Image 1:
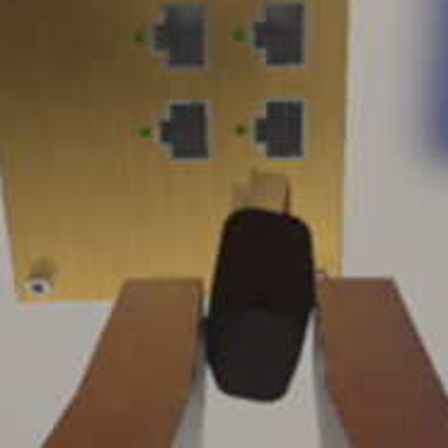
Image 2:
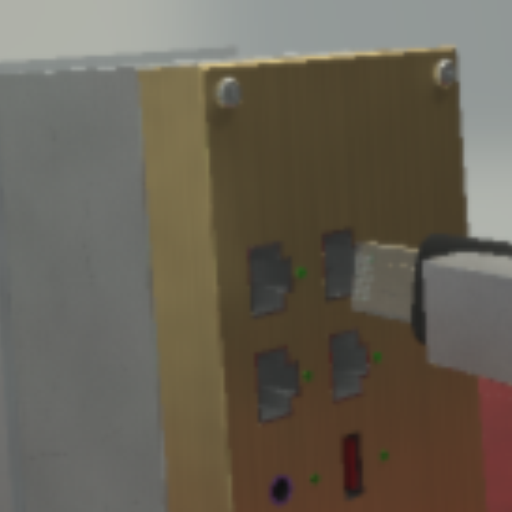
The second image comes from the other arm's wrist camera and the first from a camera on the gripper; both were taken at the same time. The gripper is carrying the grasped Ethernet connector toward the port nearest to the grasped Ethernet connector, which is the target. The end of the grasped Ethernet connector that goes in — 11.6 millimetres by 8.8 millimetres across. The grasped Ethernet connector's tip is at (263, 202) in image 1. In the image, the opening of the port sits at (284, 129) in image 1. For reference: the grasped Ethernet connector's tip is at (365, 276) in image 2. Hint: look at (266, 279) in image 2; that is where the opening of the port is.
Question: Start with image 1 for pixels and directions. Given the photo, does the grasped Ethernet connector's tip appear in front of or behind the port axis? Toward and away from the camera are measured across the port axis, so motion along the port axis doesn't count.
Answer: behind
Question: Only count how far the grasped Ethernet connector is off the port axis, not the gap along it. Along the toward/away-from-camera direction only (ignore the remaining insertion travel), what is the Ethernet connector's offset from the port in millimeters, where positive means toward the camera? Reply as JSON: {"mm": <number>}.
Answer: {"mm": -2}
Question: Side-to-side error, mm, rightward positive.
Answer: -5 mm
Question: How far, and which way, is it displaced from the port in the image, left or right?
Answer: 5 mm left
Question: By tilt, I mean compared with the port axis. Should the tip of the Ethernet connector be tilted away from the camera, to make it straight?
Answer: No
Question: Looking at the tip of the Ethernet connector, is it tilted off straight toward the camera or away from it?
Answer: Away
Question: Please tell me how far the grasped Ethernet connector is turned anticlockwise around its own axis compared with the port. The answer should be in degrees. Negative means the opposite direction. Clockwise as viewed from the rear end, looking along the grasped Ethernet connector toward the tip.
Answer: -11
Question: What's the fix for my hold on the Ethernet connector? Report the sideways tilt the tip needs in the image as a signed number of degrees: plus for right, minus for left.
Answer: -3°
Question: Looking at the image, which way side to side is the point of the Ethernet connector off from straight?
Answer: Right
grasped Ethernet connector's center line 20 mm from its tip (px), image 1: (259, 286)
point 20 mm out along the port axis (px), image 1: (292, 190)
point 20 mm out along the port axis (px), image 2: (344, 291)
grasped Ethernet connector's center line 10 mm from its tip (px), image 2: (411, 284)
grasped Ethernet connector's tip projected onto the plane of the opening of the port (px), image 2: (285, 265)
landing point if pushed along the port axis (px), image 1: (259, 138)
